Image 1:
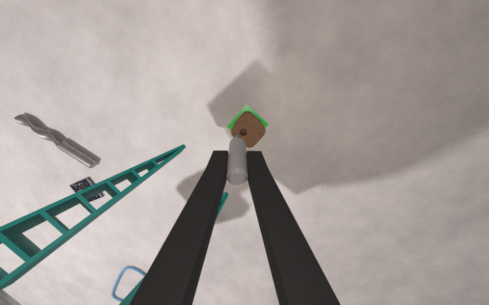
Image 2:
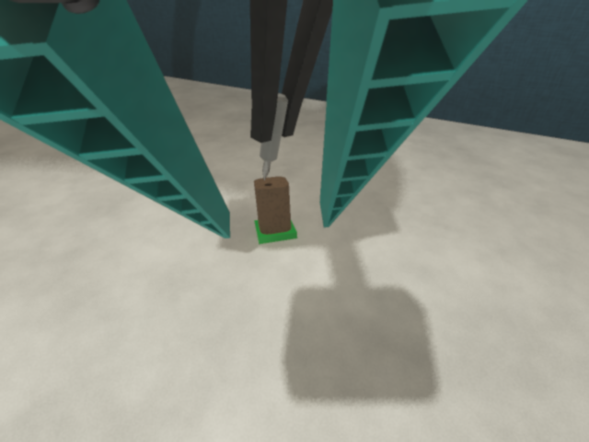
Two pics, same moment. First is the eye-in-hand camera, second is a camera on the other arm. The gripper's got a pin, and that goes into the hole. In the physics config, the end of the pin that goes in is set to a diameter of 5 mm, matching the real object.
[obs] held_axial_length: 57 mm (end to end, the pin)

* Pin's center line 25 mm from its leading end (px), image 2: (269, 146)

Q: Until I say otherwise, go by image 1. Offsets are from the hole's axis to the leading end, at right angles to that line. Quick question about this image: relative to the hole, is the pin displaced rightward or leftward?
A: It's displaced leftward.

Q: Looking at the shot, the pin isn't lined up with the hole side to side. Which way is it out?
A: Left
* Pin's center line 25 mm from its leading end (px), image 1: (237, 149)
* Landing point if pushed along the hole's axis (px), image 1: (237, 133)
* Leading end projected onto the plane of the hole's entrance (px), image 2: (264, 186)
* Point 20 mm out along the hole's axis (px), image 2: (266, 156)
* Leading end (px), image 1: (237, 134)
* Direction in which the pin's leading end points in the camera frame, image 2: [-0.21, 0.79, 0.57]
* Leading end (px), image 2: (264, 180)
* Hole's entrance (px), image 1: (243, 132)

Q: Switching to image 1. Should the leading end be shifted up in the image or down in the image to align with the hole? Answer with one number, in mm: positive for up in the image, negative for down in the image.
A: 0.6
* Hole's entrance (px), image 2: (268, 184)

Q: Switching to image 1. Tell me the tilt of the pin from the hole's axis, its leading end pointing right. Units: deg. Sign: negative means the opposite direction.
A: -1.9

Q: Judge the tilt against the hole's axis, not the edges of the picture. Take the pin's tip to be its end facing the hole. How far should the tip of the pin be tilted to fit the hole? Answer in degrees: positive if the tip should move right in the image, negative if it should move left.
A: +1.9°
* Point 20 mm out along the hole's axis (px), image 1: (242, 136)

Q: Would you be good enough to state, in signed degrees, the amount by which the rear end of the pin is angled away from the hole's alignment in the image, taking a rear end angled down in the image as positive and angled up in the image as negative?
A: +16.0°

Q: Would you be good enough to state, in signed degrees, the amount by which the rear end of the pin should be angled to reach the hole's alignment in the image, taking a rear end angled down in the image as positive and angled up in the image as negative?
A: -16.0°

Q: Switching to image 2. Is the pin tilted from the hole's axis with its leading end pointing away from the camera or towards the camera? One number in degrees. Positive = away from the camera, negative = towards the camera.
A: 9.7

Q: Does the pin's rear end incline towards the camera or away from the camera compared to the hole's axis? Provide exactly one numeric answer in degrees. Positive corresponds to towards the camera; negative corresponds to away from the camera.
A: 9.7
